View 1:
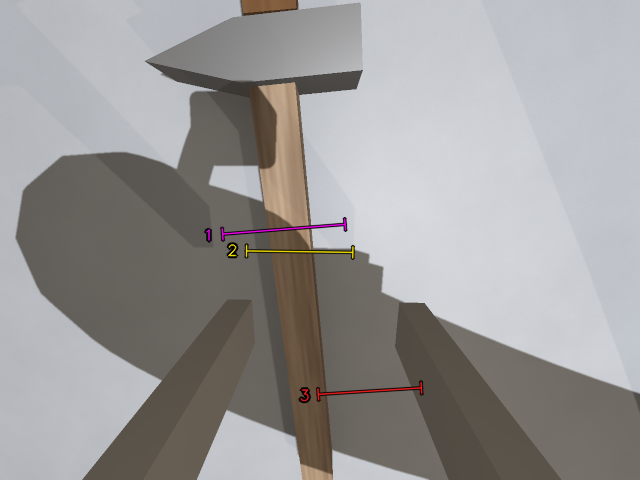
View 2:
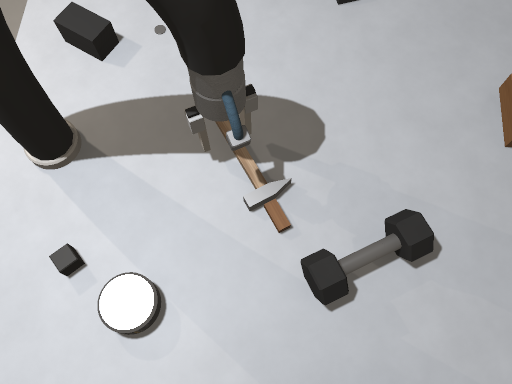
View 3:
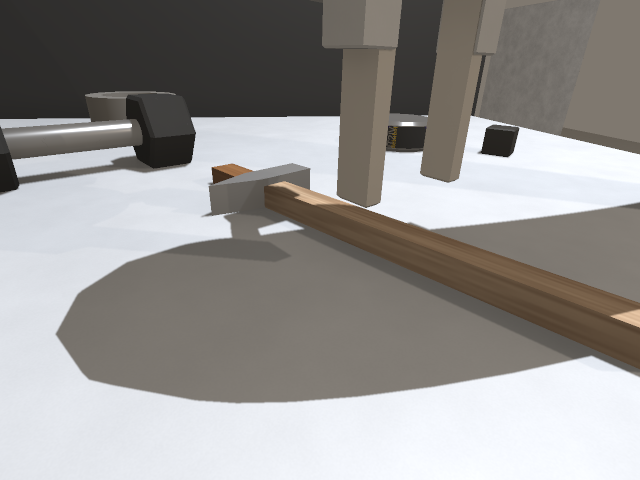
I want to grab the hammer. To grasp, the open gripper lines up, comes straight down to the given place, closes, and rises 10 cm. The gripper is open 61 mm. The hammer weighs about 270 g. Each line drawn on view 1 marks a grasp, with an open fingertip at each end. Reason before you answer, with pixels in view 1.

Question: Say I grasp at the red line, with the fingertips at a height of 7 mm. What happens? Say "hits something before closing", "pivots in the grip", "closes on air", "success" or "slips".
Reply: Open fingertips: (318, 394) and (421, 387)
Way in: a finger hits the hammer at (300, 394).
Answer: hits something before closing
